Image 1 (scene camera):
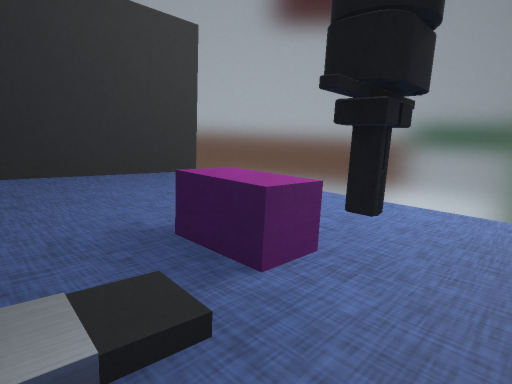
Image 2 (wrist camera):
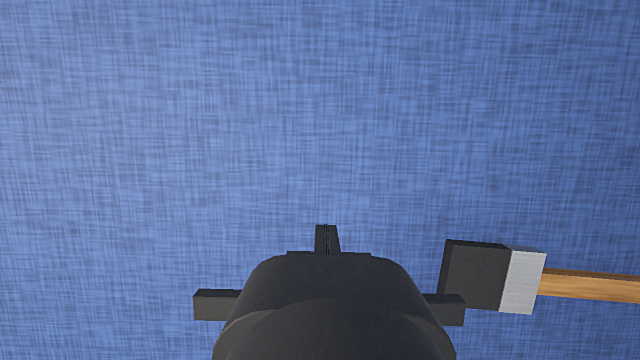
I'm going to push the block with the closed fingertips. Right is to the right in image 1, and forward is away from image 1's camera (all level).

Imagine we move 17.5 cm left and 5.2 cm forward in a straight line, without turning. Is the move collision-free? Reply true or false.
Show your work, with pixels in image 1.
Path of the gripper's tip: (363, 213) to (106, 186)
Height above the table: 4.5 cm to 4.5 cm
After 4.6 cm, a finger hits the block at (282, 184).
Answer: false
